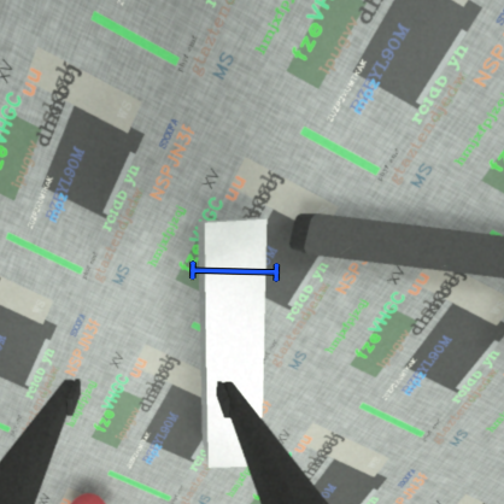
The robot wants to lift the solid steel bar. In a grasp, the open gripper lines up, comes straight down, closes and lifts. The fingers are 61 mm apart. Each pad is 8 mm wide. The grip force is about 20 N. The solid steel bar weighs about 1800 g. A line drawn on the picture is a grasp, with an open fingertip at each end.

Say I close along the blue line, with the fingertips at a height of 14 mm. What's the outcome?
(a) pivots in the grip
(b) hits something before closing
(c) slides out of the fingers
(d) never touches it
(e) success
a
